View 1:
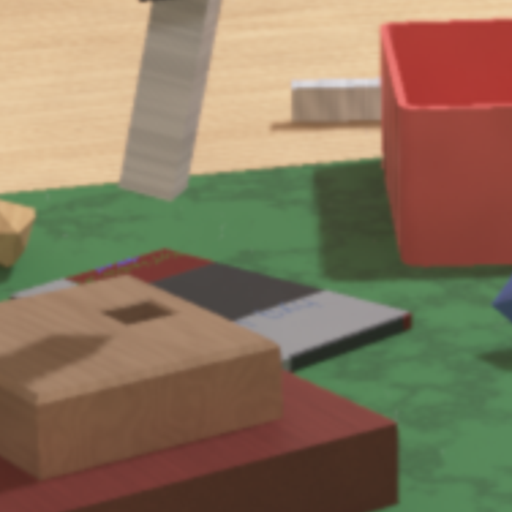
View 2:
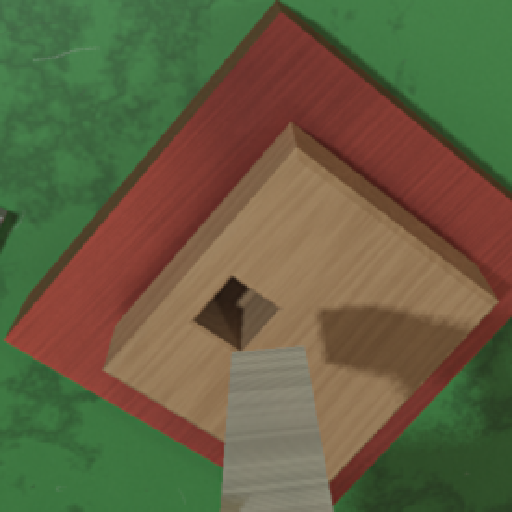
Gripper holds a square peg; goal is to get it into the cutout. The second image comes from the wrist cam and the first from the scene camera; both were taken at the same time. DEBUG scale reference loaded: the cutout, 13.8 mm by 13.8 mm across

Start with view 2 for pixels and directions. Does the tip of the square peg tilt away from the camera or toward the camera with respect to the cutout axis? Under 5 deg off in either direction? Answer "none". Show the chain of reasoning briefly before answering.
If it were straight, the square peg would be seen about 38° from end-on
It's seen about 26° from end-on
Its tail end leans 38 - 26 = 12° toward the camera, so its tip points away from the camera
Final answer: Away
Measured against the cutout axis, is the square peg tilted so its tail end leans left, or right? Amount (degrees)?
Left, 1 deg
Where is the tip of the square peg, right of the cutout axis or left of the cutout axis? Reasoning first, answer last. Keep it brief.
Tip at (269, 384), cutout at (236, 316)
Gap along the axis ≈ 32.8 mm
Pushed straight in, it lands at (264, 285)
Its miss has a component of 28.1 px right
Scale that way ≈ 4.49 px/mm
Offset = 28.1 / 4.49 = 6.3 mm
Final answer: Right
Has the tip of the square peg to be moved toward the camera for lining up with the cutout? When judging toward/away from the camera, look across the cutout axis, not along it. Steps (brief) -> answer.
View 2: tip at (269, 384), cutout at (236, 316)
View 1: tip at (152, 186), cutout at (137, 311)
Let g be the gap along the axis, d the offset away from view 2's camera, and s the offset to the right in view 2
s ≈ 6.3 mm
In view 2 it looks 11.8 mm out along the axis: 0.55 g + 0.83 d - 0.03 s = 11.8
In view 1 it looks 28.8 mm out along the axis: 0.95 g + 0.1 d - 0.29 s = 28.8
Solving: g = 33.0 mm, d = -7.4 mm
Final answer: No
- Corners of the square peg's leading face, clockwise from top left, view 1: (118, 187), (135, 173), (187, 186), (171, 201)
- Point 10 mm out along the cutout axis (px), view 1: (136, 271)
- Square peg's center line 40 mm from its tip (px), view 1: (183, 23)
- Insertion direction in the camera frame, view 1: [0.03, 0.97, 0.25]
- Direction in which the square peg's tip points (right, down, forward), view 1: [-0.18, 0.94, 0.30]
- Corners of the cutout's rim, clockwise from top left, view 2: (232, 278), (280, 310), (241, 353), (192, 322)
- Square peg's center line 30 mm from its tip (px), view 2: (275, 487)
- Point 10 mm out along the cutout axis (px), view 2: (236, 343)
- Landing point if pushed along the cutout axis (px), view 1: (158, 321)
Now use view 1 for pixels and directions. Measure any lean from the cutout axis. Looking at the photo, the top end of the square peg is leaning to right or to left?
right
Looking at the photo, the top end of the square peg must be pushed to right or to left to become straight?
left
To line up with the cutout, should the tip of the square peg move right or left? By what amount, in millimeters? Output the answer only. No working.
Left, 4.8 mm
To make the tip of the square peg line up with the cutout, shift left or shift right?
Left
